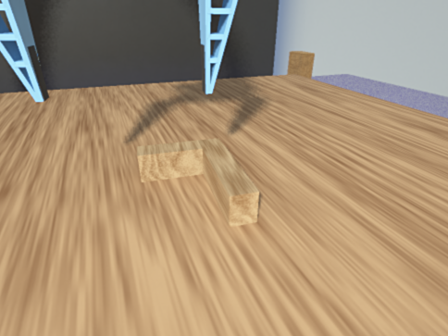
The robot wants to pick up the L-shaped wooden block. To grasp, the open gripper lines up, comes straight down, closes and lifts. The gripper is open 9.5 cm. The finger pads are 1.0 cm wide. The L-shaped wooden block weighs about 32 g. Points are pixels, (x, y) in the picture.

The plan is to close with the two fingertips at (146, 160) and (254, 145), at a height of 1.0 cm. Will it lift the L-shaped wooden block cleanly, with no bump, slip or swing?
No.
